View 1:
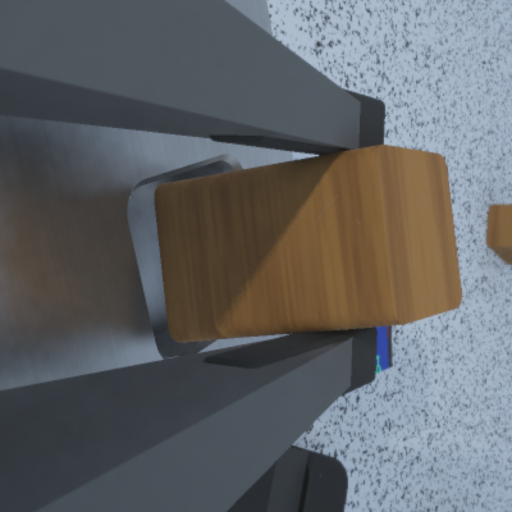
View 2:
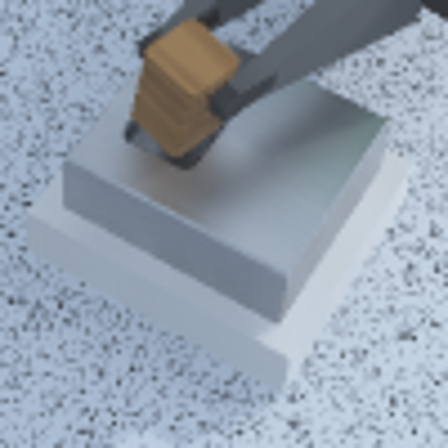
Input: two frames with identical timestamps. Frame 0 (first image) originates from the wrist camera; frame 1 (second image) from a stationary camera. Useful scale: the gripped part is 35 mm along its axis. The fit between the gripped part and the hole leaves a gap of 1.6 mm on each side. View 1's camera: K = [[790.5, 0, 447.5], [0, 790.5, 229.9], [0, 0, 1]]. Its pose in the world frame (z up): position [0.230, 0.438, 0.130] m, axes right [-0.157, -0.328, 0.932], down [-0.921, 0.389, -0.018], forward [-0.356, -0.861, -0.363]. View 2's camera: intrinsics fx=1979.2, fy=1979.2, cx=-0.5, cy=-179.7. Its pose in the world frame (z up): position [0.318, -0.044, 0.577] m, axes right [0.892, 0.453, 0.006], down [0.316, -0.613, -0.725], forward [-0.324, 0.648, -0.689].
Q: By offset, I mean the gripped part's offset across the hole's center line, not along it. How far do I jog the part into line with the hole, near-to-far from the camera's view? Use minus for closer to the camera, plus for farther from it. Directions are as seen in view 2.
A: -1 mm
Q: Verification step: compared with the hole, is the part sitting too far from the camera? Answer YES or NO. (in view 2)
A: YES
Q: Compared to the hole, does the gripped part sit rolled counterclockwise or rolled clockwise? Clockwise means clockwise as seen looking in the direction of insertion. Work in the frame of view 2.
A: clockwise
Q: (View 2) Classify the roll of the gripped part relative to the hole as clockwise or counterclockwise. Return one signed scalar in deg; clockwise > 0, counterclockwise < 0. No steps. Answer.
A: 15
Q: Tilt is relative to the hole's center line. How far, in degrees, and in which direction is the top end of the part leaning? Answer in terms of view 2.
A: 5° to the right
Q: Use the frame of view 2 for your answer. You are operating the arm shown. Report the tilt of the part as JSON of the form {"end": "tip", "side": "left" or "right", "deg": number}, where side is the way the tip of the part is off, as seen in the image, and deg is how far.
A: {"end": "tip", "side": "left", "deg": 5}
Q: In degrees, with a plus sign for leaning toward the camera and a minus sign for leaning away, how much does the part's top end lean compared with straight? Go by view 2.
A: +3°
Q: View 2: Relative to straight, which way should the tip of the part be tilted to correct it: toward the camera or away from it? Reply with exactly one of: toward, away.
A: toward
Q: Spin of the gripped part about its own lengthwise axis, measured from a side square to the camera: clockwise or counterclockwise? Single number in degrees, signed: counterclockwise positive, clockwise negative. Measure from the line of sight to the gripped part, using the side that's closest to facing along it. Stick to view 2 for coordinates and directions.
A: -33
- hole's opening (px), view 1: (204, 254)
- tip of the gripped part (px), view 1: (214, 259)
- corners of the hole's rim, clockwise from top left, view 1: (127, 192), (237, 155), (265, 302), (166, 366)
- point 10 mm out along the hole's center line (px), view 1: (258, 253)
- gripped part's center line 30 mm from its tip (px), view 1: (388, 236)
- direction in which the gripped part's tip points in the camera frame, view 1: [-0.92, 0.12, 0.38]
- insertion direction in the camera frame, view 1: [-0.93, 0.02, 0.36]
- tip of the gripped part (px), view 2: (175, 119)
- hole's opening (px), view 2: (174, 127)
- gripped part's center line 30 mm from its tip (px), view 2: (189, 66)
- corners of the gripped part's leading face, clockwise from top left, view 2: (127, 114), (175, 79), (223, 124), (175, 160)
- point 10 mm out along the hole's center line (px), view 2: (176, 108)
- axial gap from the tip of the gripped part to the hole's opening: 3 mm
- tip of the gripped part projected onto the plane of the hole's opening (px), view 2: (175, 124)
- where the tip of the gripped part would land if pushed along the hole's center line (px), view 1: (200, 259)
